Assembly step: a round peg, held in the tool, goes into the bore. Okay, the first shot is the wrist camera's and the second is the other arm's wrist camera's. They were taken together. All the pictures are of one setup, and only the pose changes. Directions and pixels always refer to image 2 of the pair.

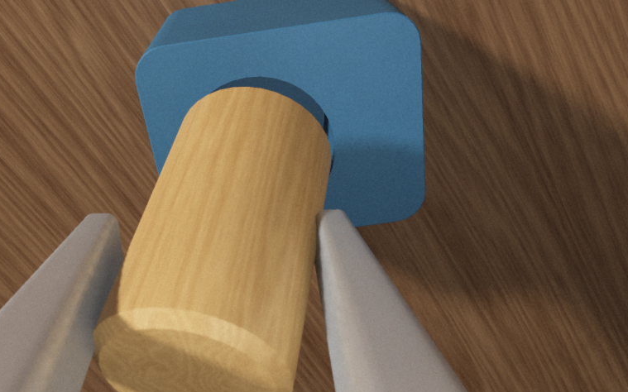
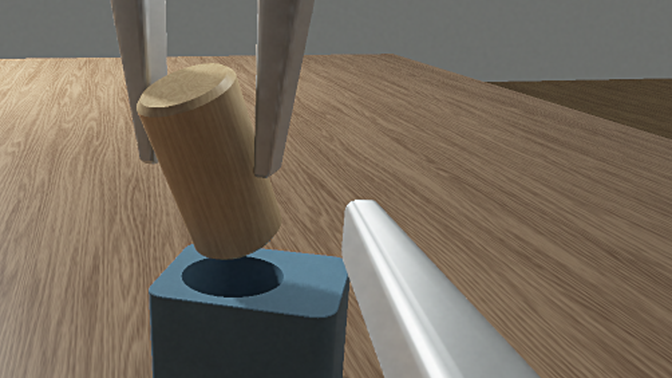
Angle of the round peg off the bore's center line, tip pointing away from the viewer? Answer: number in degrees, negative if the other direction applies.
+13
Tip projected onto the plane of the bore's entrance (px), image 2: (238, 268)
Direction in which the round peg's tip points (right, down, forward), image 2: [0.30, 0.78, 0.55]
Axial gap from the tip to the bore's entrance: 12.6 mm

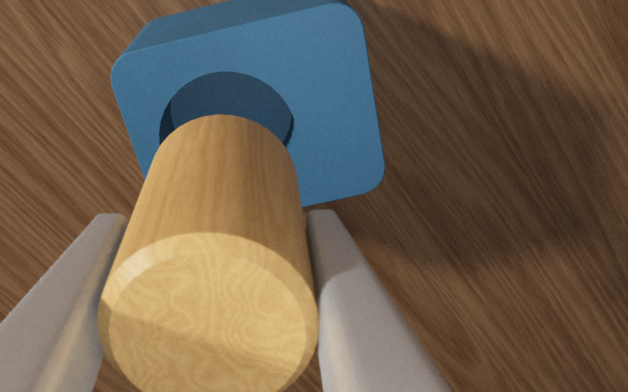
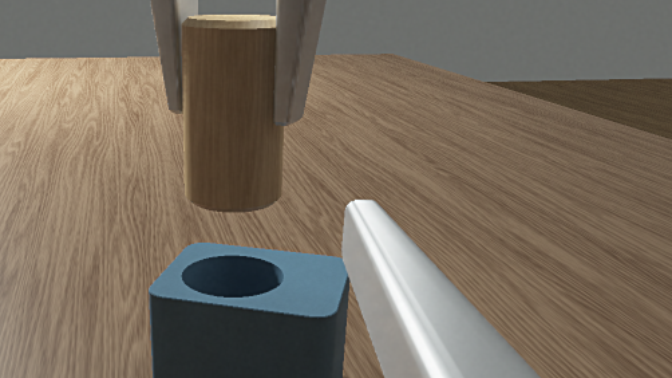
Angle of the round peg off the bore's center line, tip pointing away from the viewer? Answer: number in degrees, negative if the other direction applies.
0
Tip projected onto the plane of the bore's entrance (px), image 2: (232, 275)
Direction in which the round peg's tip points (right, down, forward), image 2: [0.00, 0.93, 0.37]
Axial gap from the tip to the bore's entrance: 27.0 mm

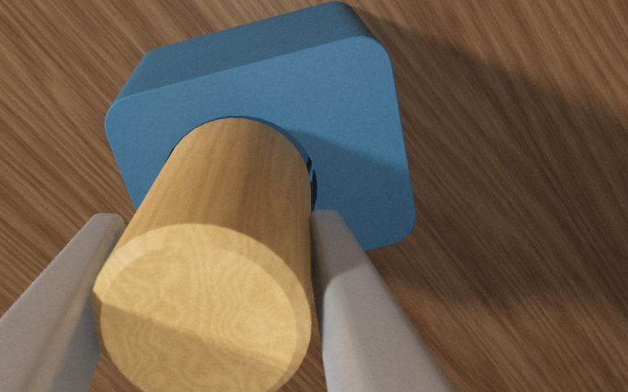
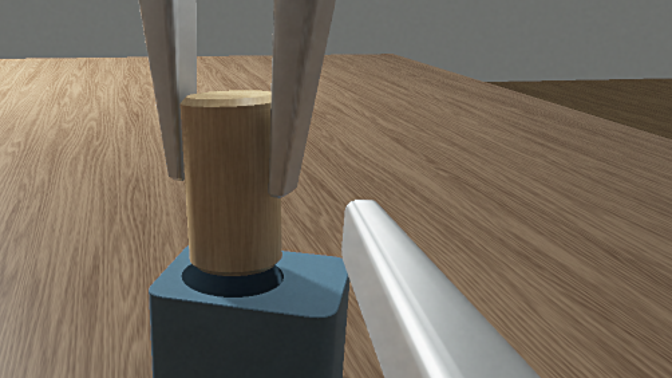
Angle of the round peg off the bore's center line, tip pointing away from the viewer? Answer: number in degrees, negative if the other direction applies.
-4
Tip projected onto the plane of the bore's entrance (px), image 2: (236, 272)
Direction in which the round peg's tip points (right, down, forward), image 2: [0.04, 0.95, 0.31]
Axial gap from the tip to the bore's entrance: 3.7 mm

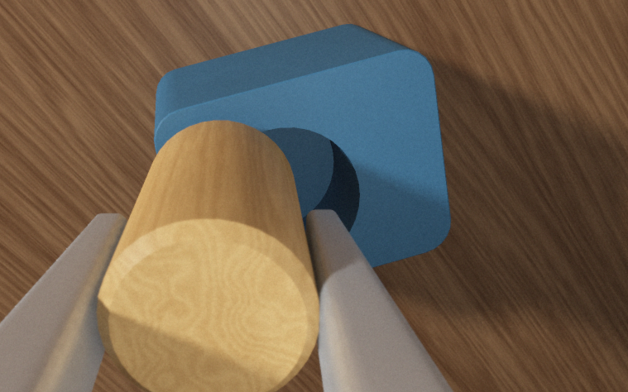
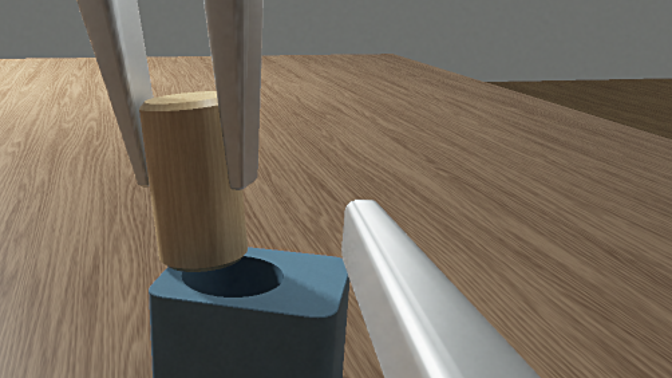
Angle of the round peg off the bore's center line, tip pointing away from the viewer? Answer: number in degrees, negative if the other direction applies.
-3
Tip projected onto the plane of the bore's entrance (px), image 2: (204, 262)
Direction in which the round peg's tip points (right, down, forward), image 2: [0.09, 0.94, 0.32]
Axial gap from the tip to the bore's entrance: 1.7 mm

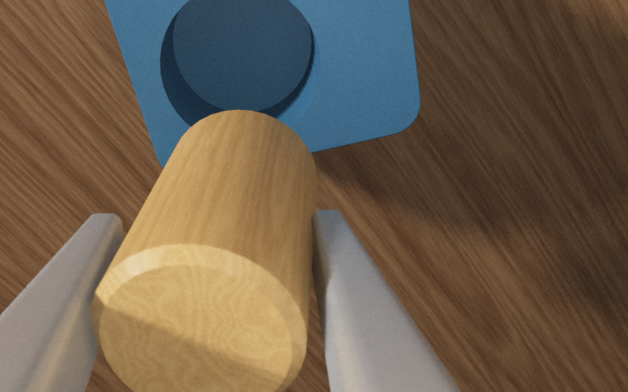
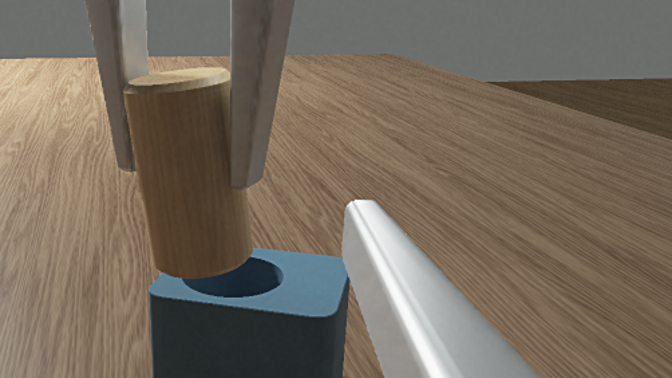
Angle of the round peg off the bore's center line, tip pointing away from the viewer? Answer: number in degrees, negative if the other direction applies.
-1
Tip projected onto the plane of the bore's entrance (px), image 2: (204, 298)
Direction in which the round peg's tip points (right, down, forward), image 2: [0.12, 0.92, 0.36]
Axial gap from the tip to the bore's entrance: 13.0 mm

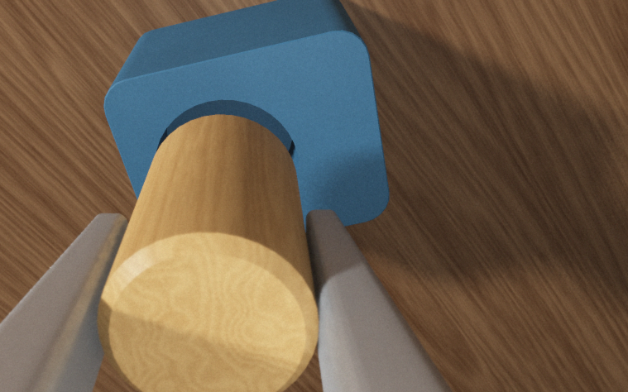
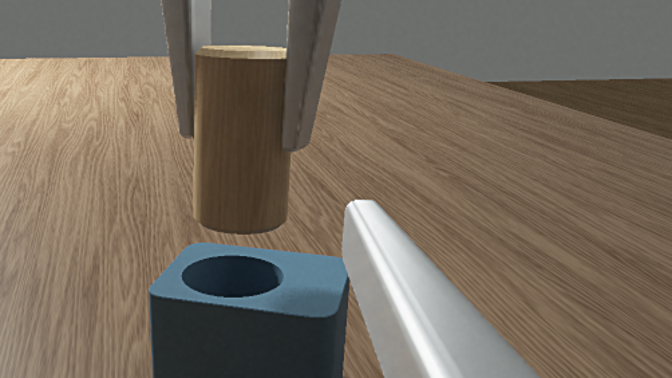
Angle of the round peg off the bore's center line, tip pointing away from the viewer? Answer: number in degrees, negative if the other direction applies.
-3
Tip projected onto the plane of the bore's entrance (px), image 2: (239, 270)
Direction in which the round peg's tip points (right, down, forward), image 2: [-0.03, 0.94, 0.33]
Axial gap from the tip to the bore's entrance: 17.7 mm
